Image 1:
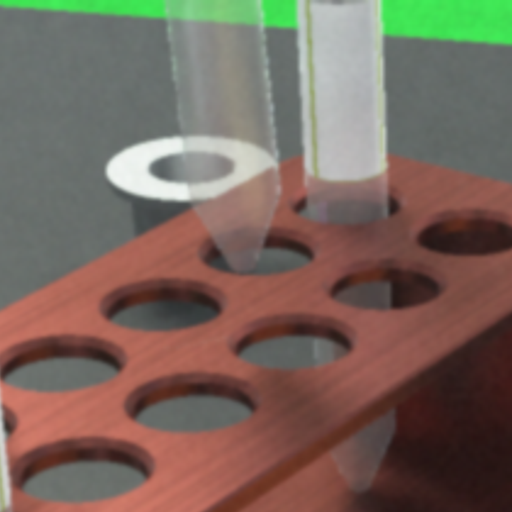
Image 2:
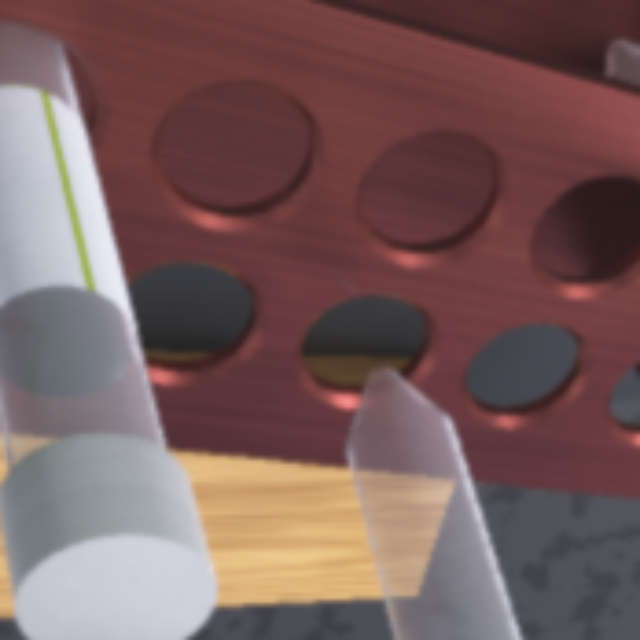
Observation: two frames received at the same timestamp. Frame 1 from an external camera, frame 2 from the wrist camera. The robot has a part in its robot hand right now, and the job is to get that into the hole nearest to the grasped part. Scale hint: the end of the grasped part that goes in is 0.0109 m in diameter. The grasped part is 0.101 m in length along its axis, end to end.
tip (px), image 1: (243, 267)
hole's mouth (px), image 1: (293, 340)
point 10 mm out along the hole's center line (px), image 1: (289, 267)
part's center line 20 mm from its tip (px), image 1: (226, 117)
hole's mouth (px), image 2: (368, 352)
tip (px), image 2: (382, 377)
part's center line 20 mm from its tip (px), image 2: (421, 515)
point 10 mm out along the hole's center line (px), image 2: (391, 415)
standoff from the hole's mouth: 9.9 mm
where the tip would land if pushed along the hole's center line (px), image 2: (358, 314)
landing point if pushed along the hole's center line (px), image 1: (247, 339)
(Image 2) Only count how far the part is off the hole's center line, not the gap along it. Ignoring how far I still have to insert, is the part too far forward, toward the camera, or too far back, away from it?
It's too far forward.
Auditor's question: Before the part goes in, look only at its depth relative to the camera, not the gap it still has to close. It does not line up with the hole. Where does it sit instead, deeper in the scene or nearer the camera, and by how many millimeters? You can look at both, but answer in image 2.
Nearer the camera, 5.6 mm
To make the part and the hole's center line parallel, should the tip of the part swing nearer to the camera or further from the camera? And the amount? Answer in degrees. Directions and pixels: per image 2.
2 degrees nearer
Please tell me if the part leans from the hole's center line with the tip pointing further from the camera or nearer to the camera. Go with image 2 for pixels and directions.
further
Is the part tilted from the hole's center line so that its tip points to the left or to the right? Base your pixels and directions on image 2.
right
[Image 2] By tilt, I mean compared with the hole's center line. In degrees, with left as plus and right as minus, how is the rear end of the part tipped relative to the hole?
+3°
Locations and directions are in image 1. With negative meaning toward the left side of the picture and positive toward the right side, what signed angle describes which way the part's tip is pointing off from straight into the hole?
+3°
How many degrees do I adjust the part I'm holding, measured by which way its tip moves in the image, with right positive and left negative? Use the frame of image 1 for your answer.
-3°
